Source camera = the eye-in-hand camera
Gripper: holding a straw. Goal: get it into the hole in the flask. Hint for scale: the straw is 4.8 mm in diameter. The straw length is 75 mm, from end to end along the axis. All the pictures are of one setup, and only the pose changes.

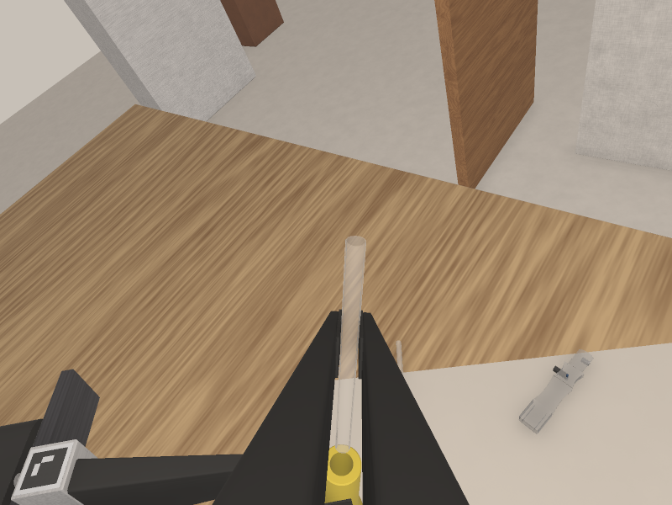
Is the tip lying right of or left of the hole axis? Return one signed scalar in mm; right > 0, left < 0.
0
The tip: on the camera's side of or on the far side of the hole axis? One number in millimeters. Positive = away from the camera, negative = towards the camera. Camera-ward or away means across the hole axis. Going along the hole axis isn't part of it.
4
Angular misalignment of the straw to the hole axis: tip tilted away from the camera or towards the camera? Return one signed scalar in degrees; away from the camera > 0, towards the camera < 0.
-11
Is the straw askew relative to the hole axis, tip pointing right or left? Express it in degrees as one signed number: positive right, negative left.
-1
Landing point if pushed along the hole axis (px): x=342, y=452
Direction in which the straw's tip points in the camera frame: [-0.03, 0.86, 0.52]

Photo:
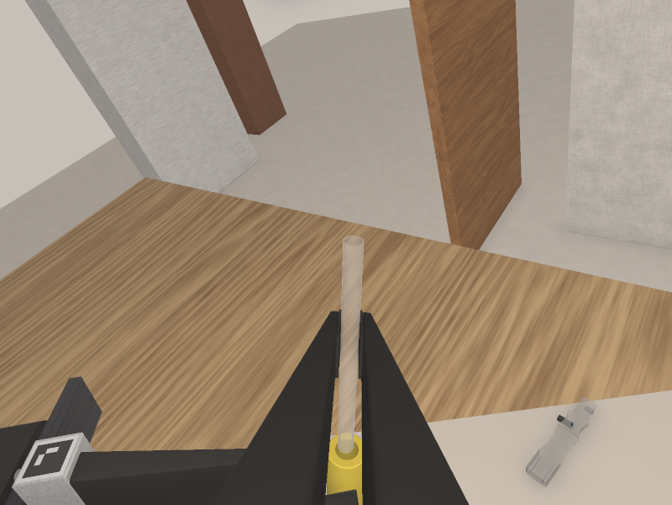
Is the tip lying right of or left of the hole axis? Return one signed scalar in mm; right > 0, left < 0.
0
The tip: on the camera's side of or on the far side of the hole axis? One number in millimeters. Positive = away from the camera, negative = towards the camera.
0
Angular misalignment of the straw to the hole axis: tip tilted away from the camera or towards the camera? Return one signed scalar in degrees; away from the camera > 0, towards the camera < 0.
0
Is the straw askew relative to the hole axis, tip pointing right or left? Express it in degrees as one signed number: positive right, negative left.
0
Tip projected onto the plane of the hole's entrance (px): x=345, y=450
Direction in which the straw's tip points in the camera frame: [-0.01, 0.86, 0.52]

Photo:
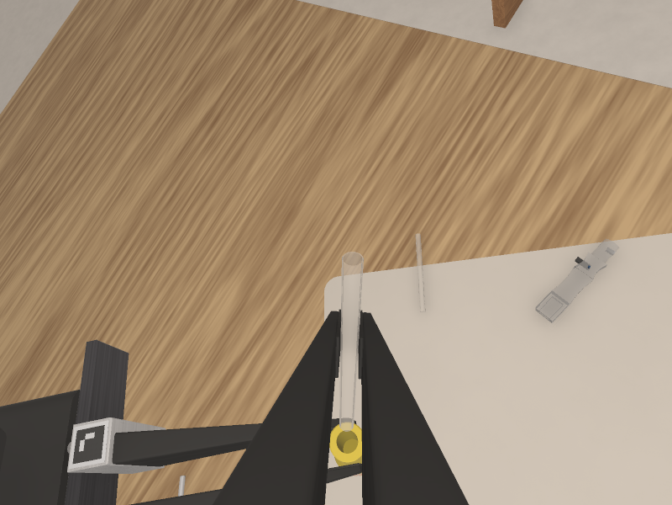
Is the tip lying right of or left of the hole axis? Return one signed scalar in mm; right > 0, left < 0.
0
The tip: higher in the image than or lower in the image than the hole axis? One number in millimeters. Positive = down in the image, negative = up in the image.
-5
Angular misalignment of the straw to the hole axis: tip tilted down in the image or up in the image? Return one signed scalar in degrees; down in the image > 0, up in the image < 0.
20
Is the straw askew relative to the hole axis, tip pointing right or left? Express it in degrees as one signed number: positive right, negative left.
-5
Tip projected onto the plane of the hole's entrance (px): x=348, y=427
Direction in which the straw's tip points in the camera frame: [0.00, 0.75, 0.66]

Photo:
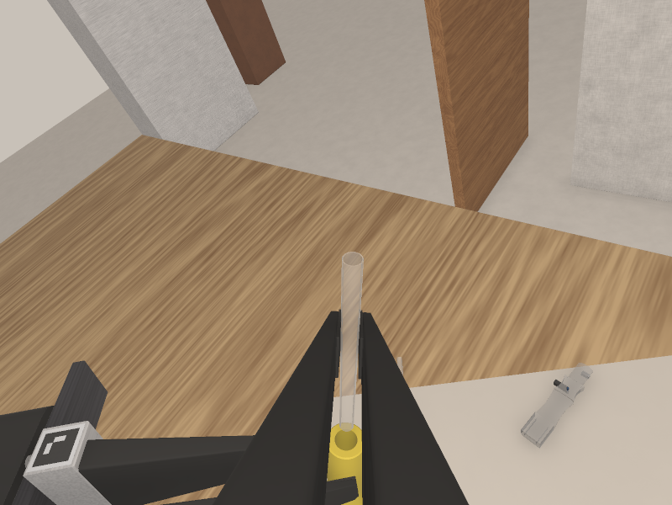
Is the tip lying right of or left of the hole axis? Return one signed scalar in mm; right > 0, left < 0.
0
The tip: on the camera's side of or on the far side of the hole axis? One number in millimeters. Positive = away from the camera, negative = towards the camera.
4
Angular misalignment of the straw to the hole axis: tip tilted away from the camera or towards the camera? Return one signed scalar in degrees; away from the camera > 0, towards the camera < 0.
4
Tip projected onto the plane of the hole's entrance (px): x=346, y=427
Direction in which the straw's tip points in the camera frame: [0.00, 0.75, 0.66]

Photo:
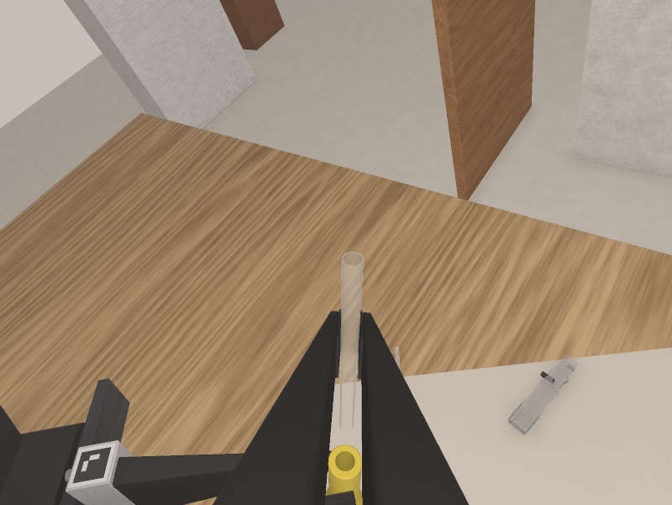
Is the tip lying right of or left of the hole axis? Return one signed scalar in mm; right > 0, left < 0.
0
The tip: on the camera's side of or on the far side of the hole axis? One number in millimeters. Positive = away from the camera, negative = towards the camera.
0
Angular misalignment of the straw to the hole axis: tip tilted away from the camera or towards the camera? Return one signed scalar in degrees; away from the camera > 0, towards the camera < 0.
0
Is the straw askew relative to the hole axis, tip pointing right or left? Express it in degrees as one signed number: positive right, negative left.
0
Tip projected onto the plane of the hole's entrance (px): x=345, y=461
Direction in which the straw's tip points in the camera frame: [0.00, 0.75, 0.66]

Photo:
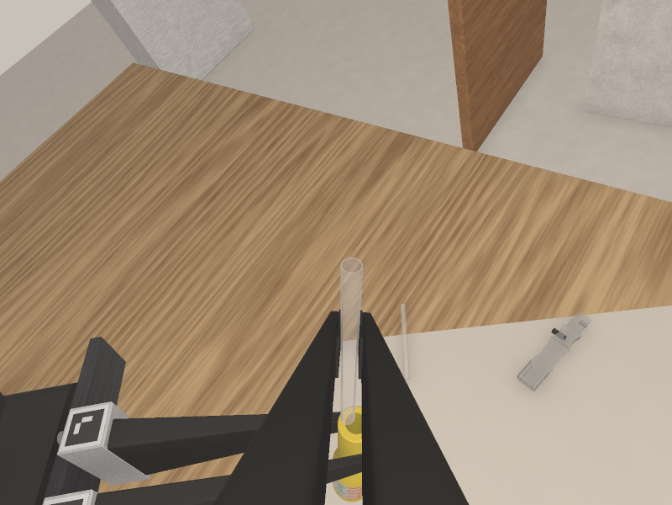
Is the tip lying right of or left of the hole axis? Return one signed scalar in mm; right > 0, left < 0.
-3
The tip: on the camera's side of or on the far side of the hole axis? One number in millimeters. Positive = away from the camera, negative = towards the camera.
-1
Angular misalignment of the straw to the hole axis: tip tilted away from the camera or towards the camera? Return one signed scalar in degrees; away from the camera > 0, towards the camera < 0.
-2
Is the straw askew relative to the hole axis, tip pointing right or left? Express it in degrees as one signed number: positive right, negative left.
0
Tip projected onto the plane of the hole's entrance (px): x=347, y=424
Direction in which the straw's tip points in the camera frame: [0.01, 0.71, 0.71]

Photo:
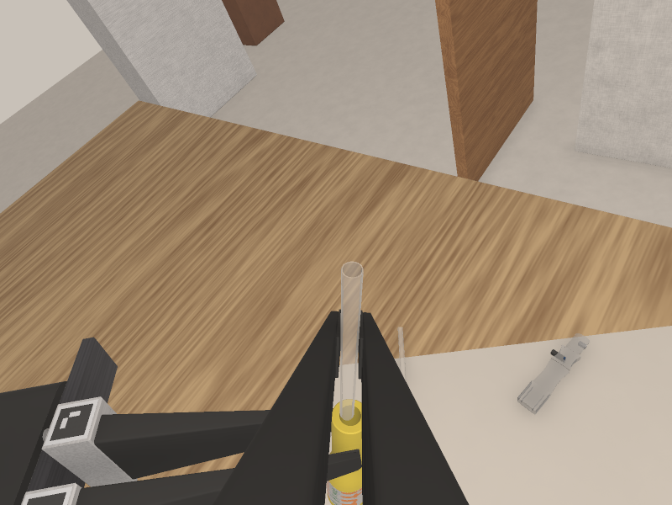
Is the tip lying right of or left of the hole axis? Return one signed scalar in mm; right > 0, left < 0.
-1
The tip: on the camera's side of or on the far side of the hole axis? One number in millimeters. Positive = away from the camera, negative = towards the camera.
0
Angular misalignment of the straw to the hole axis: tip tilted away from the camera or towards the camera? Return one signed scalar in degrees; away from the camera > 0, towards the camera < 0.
5
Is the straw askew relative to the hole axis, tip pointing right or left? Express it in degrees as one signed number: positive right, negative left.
0
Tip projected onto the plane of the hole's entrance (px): x=346, y=413
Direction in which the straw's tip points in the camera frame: [0.00, 0.68, 0.73]

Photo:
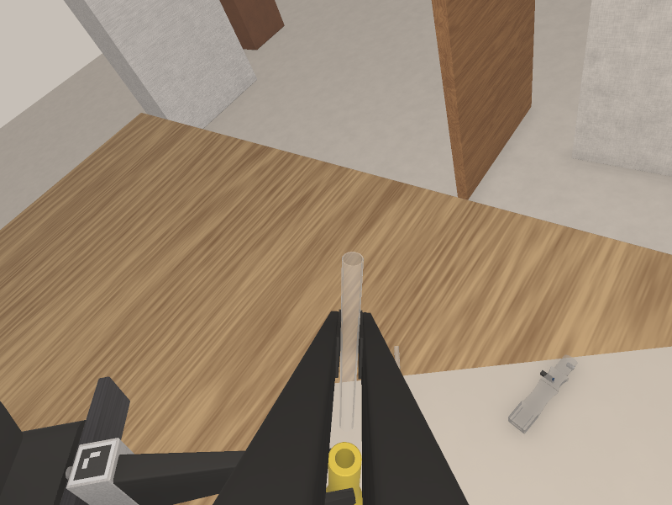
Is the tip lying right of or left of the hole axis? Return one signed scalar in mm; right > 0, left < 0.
0
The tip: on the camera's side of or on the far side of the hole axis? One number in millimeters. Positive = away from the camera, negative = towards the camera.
-1
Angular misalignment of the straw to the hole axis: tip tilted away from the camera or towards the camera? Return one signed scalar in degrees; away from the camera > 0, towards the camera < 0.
0
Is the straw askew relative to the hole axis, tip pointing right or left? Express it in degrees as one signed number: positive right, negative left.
0
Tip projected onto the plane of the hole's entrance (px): x=345, y=460
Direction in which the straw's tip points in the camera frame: [0.00, 0.75, 0.66]
